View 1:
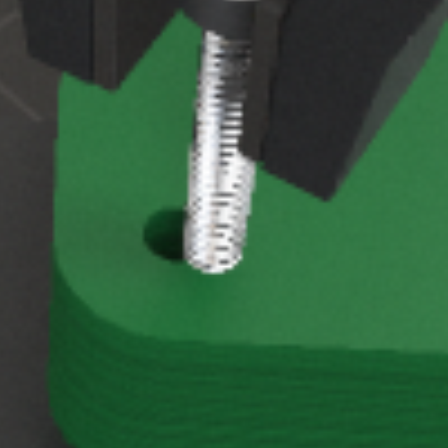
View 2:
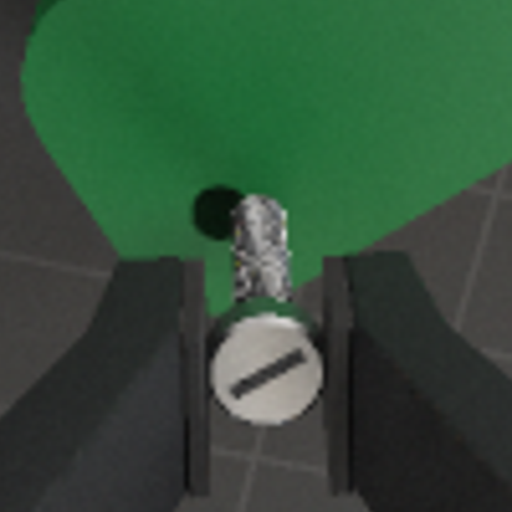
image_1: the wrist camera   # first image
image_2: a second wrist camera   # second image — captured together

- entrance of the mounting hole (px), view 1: (175, 234)
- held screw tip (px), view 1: (212, 249)
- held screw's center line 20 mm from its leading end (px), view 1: (228, 113)
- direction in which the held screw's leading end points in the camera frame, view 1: [0.00, 0.40, 0.91]
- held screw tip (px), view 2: (258, 218)
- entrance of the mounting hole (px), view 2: (219, 213)
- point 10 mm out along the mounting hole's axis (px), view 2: (222, 243)
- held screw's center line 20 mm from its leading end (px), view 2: (262, 288)
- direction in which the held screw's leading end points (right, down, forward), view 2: [-0.02, -0.43, 0.90]
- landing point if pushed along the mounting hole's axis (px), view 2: (257, 214)
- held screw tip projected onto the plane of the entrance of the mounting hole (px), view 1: (211, 256)
